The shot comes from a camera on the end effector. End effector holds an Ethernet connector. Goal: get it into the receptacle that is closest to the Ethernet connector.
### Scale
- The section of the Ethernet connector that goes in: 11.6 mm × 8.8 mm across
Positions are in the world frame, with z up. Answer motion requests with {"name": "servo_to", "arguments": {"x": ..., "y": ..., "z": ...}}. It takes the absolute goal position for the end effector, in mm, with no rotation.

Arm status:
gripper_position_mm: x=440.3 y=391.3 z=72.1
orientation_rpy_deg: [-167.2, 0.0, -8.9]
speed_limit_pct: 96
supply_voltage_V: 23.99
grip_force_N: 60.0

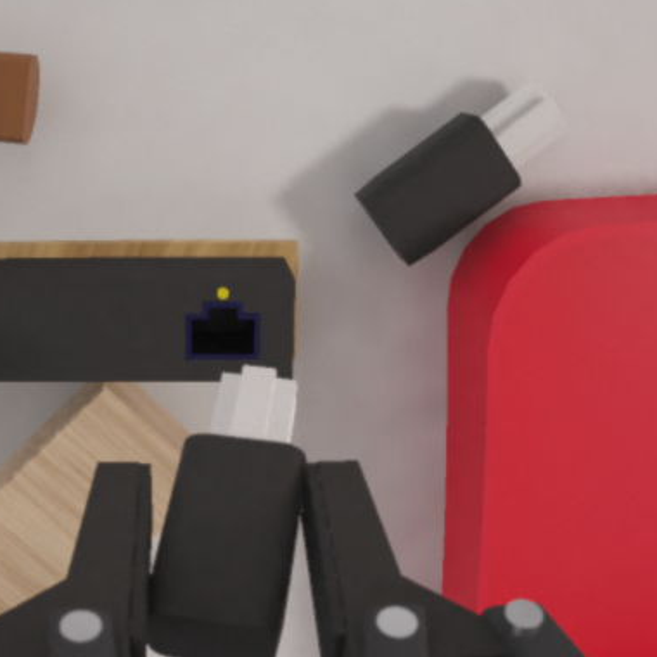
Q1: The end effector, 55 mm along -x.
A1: {"name": "servo_to", "arguments": {"x": 385.3, "y": 391.3, "z": 72.1}}
